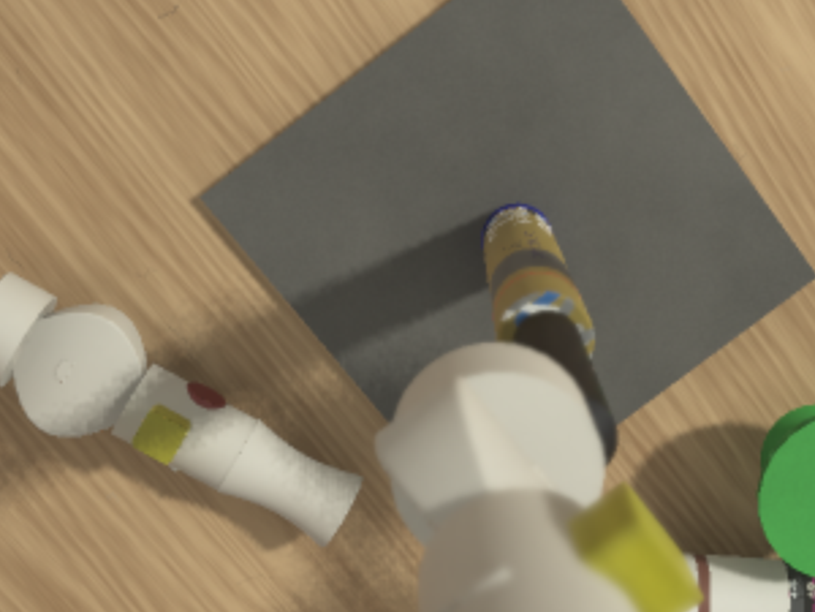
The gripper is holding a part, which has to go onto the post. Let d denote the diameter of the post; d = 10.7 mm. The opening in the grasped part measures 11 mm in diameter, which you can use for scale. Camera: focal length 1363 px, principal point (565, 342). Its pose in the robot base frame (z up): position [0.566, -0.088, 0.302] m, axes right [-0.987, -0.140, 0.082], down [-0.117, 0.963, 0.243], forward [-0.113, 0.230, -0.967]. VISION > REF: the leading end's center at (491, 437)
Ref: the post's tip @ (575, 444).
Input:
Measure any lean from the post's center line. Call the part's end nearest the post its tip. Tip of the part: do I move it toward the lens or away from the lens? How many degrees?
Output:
Away from the lens, 3°

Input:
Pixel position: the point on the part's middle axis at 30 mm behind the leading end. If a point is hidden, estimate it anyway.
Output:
(514, 555)

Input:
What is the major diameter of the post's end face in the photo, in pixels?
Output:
56 px

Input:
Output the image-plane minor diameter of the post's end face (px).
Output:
53 px

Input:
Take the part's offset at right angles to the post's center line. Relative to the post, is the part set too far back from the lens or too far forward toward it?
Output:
Too far forward toward the lens, 5.8 mm.

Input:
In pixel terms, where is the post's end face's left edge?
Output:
(548, 450)

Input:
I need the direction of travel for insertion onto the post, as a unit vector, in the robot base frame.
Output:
[0.00, 0.00, -1.00]

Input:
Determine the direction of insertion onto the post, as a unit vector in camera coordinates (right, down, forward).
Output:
[-0.08, -0.24, 0.97]

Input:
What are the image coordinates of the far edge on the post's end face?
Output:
(580, 470)

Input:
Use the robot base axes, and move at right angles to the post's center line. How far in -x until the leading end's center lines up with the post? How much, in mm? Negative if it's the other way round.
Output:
+10.6

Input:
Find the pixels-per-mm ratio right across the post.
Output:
8.4

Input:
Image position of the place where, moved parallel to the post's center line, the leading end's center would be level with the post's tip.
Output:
(489, 413)

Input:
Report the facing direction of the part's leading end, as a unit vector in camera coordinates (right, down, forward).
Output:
[-0.12, -0.29, 0.95]

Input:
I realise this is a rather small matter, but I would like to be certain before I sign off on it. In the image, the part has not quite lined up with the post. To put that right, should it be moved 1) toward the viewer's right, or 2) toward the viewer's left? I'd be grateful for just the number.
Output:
1
